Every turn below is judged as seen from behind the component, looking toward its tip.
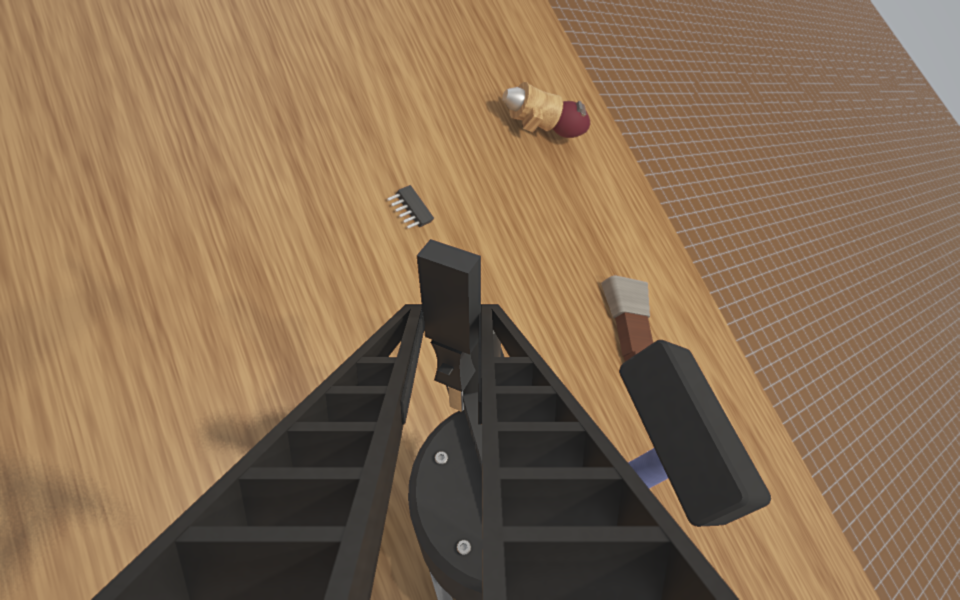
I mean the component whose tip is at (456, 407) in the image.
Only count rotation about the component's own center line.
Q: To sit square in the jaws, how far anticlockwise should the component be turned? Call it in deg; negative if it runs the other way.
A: 26
